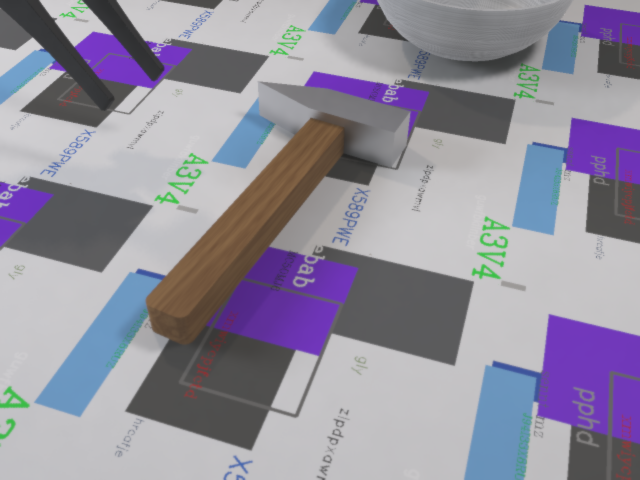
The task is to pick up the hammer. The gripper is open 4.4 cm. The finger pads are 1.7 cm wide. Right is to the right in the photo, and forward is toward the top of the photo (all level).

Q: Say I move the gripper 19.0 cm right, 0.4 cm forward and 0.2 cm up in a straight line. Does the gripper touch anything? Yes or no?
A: No
